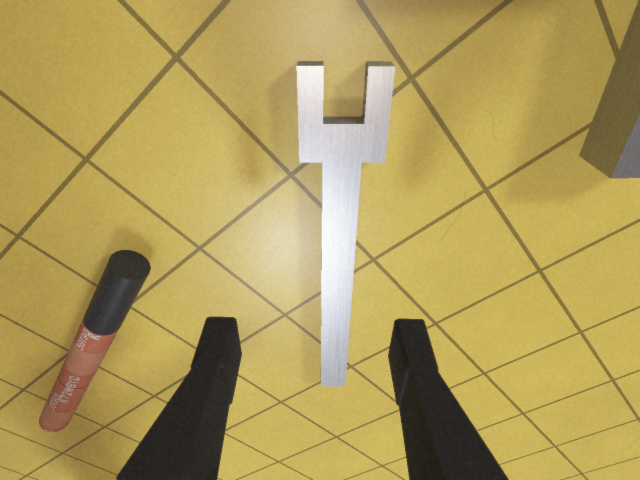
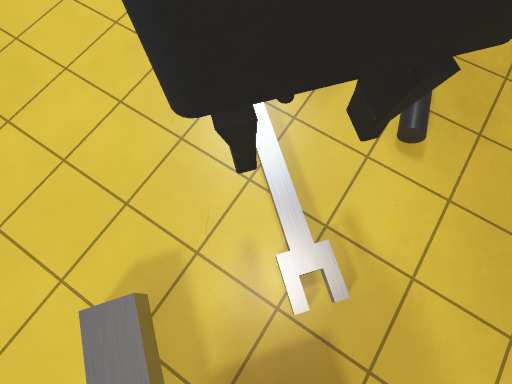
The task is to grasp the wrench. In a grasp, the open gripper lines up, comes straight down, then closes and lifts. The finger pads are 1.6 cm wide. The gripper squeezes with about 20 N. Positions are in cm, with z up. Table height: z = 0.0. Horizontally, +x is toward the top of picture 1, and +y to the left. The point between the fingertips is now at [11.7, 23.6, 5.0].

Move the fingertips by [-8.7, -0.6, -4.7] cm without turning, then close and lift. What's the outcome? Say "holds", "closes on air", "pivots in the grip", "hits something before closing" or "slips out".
holds

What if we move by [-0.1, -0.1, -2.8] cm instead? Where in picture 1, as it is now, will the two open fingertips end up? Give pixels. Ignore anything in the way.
[254, 280] and [380, 282]

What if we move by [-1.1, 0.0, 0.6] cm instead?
[239, 373] and [389, 375]
